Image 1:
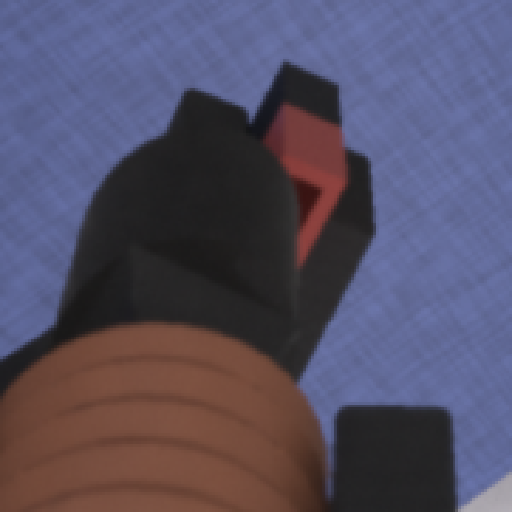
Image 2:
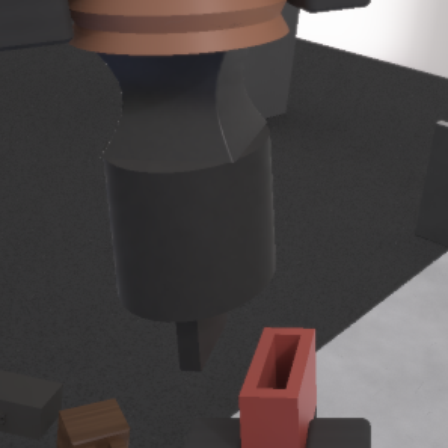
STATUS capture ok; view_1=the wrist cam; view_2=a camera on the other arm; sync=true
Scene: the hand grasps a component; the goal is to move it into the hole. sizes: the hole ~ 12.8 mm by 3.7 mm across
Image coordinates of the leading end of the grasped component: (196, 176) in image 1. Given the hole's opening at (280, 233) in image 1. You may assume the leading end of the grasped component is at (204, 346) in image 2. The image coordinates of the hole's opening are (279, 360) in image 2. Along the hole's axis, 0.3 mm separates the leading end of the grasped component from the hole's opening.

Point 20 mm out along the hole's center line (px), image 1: (279, 348)
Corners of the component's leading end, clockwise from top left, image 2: (208, 323), (226, 324), (201, 371), (181, 370)
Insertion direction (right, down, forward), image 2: [0.00, 0.97, 0.24]
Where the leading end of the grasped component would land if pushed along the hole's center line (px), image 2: (205, 348)
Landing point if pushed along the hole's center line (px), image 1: (196, 174)
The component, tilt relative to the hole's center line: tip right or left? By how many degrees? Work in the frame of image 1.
1° right
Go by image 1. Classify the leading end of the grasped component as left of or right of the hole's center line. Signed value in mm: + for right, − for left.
-8.9
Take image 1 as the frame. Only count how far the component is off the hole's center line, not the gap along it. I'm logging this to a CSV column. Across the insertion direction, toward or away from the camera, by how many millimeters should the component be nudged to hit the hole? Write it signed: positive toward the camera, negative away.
-6.3
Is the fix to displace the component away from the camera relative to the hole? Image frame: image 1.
Yes
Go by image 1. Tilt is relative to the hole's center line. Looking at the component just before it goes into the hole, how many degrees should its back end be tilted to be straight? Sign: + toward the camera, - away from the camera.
+2°
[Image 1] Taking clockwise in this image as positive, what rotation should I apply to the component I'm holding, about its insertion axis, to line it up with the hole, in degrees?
-3°
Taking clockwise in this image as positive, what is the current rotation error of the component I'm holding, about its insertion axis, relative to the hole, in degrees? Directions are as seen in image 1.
+3°
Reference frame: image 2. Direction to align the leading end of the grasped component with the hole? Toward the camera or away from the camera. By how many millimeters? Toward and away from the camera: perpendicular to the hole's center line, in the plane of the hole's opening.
4.8 mm toward
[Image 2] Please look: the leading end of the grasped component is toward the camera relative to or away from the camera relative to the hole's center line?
Away
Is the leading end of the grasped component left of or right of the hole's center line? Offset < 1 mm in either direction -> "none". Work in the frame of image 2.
Left
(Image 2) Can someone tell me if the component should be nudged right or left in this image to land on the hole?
It should be nudged right.
